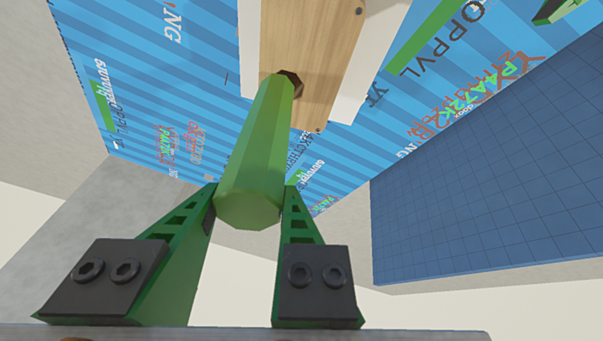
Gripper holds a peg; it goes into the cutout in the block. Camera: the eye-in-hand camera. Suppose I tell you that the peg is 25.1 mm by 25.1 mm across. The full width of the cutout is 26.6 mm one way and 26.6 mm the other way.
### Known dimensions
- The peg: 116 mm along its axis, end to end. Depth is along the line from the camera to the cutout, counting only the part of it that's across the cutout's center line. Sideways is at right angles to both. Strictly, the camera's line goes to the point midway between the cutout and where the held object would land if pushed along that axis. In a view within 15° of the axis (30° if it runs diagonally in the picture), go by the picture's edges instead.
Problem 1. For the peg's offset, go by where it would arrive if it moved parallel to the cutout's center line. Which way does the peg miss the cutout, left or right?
left

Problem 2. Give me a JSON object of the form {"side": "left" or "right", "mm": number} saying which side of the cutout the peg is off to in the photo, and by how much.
{"side": "left", "mm": 5.5}

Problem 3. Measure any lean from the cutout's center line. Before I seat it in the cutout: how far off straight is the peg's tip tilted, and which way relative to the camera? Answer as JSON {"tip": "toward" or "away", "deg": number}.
{"tip": "away", "deg": 13}

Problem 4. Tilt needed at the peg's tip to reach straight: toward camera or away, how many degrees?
Toward, 13°
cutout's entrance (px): (286, 86)
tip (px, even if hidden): (277, 90)
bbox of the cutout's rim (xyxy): [270, 70, 303, 101]
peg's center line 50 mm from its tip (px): (269, 123)
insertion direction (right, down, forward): [0.15, -0.77, 0.62]
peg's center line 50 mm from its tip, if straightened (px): (259, 134)
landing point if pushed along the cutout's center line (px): (280, 83)
